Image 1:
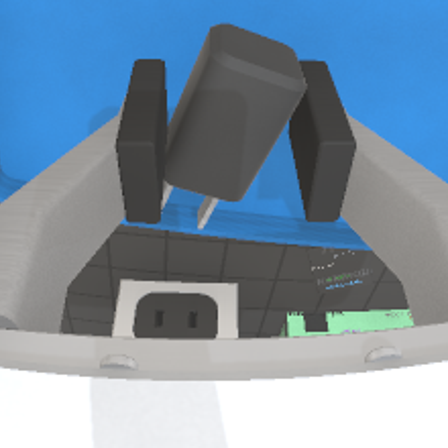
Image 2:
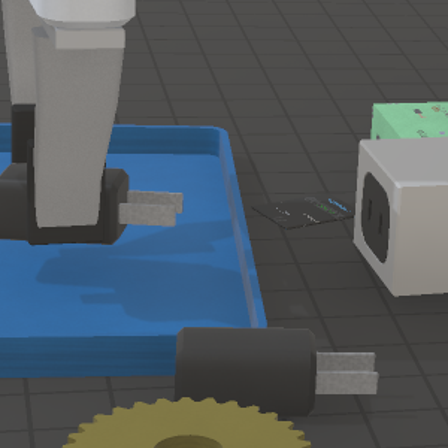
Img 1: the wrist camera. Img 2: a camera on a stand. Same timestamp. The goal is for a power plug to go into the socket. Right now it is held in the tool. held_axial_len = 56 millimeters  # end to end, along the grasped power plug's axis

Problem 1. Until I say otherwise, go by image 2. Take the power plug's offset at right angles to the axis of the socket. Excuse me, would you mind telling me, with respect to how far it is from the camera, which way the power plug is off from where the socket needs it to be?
Too far from the camera
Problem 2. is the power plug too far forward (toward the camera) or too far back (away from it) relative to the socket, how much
too far back, 2 mm
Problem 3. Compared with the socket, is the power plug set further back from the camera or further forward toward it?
Further back
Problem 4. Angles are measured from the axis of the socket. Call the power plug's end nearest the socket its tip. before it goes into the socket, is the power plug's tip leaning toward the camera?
yes
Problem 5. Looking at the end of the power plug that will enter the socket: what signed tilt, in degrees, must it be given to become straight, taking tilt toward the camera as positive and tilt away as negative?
-20°
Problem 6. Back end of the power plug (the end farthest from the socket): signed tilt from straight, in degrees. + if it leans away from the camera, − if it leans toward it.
20°
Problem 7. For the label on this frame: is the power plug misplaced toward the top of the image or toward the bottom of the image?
Top
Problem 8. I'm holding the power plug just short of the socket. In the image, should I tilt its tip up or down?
Up
